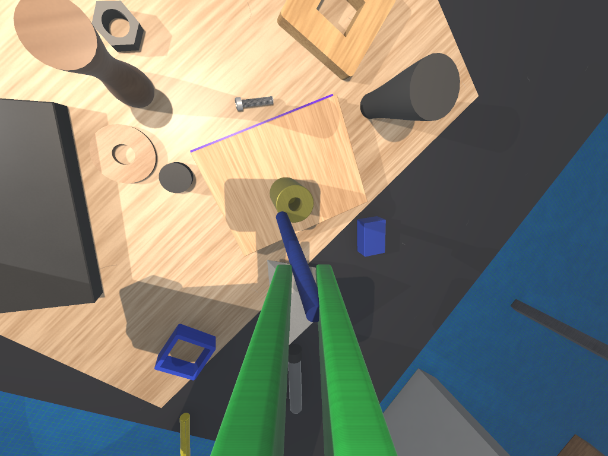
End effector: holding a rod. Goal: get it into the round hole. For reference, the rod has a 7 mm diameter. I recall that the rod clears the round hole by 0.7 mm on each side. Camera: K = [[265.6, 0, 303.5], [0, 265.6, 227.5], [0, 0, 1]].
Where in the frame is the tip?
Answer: [282, 217]
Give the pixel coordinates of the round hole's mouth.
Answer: [295, 204]
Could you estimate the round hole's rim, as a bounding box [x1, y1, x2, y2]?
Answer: [288, 197, 302, 211]
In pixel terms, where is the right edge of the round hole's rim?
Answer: [302, 204]
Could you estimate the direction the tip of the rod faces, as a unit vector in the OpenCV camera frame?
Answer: [-0.22, -0.44, 0.87]
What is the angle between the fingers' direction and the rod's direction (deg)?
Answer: 13
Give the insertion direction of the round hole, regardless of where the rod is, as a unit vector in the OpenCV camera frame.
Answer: [-0.23, -0.31, 0.92]
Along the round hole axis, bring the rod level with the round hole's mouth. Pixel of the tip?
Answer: [281, 216]
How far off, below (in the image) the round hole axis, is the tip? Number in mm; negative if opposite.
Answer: +6.9
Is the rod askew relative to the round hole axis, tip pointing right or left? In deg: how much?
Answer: 0°
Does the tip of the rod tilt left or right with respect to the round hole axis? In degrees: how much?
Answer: 0°
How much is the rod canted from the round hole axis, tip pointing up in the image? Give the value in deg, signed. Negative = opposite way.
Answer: +8
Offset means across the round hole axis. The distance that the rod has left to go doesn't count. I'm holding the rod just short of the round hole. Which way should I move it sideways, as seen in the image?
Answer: Right.
